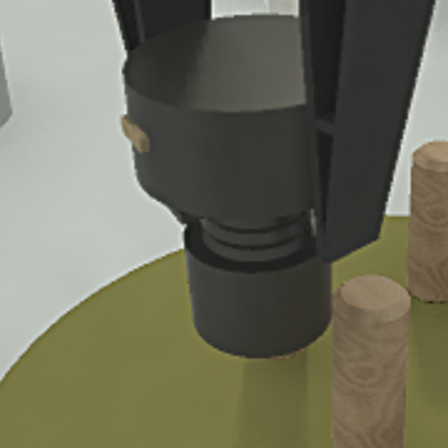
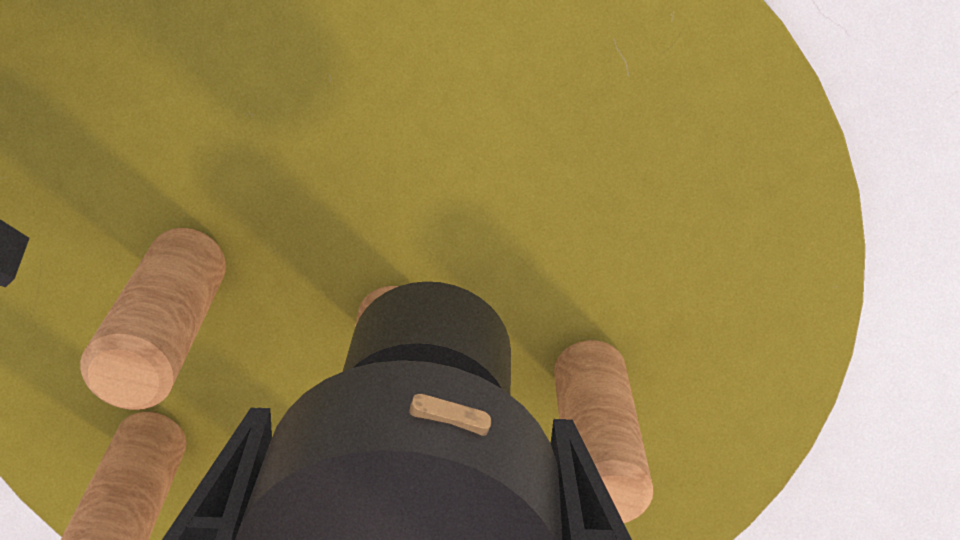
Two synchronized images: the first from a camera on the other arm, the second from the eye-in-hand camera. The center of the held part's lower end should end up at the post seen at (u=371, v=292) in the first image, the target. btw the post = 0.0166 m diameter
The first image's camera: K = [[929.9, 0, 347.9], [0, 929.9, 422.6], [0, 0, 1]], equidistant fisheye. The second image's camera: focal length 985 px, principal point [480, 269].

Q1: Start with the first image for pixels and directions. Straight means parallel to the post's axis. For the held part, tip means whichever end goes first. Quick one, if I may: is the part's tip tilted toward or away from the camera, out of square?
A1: Away
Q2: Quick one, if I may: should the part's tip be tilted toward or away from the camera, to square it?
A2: Toward
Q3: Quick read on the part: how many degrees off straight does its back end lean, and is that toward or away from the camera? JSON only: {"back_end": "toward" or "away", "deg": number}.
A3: {"back_end": "toward", "deg": 2}
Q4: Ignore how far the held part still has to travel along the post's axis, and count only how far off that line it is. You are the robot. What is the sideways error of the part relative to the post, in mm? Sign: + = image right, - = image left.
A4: -22 mm
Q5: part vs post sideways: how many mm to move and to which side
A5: 22 mm, right
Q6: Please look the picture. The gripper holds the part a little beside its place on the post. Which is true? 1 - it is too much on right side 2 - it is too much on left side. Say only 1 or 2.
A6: 2
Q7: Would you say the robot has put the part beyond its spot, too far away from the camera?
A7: No
